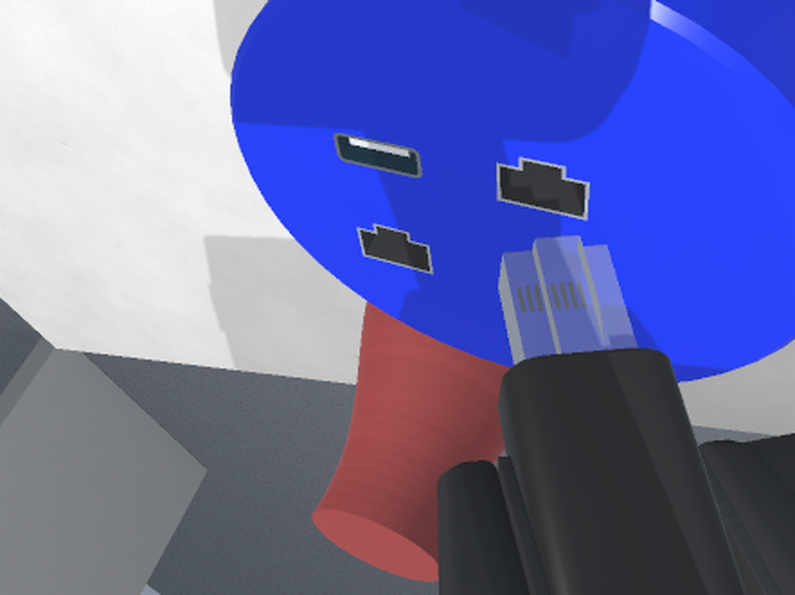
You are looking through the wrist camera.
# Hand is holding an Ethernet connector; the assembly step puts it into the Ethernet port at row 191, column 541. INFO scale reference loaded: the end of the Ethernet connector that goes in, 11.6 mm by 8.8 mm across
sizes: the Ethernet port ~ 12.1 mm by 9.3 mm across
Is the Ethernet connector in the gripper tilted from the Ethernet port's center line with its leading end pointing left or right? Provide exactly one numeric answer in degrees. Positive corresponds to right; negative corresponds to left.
-27
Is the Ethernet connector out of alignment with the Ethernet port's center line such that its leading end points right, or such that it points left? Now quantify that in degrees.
Left, 27 degrees
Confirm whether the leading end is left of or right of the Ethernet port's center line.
Right
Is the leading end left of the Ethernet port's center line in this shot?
No
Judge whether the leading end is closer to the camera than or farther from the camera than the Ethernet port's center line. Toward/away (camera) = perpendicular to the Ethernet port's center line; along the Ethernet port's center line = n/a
Closer
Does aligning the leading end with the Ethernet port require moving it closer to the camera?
No
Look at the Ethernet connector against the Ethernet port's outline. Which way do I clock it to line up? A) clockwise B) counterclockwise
B
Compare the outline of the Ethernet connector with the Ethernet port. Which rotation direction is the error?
Clockwise
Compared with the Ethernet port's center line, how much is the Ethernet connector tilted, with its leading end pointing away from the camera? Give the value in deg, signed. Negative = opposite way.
5
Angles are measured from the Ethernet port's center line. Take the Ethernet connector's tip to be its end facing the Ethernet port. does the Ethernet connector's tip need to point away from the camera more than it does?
no
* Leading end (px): (550, 264)
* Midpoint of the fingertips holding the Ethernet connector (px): (594, 466)
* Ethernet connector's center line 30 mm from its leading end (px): (615, 523)
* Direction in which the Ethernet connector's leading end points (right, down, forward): [-0.06, -0.78, 0.62]
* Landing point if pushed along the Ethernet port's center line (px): (599, 133)
